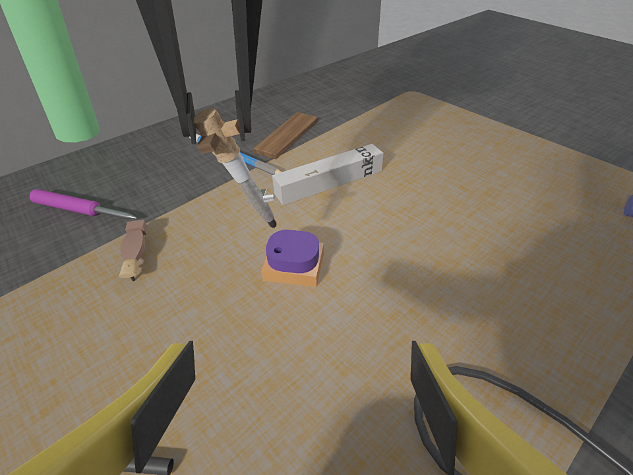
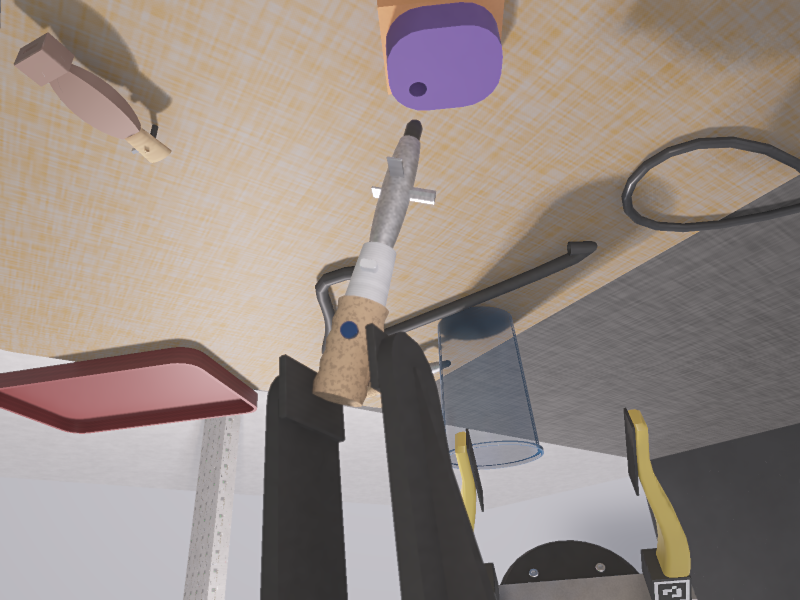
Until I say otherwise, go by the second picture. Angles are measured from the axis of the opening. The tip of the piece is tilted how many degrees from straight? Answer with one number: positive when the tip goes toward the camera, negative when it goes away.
+7°
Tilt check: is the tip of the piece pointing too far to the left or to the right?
right
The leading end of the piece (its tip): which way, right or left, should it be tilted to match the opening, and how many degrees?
Left, 17°
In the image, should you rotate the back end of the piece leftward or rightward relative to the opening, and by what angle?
Rightward, 17°
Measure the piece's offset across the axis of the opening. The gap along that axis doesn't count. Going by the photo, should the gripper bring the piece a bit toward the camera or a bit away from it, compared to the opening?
A bit away from the camera, 3.5 mm.
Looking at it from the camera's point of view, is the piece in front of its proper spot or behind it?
front
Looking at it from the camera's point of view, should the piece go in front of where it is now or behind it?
behind
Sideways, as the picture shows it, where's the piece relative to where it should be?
Too far left
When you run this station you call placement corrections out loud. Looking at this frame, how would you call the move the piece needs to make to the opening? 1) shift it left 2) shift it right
2
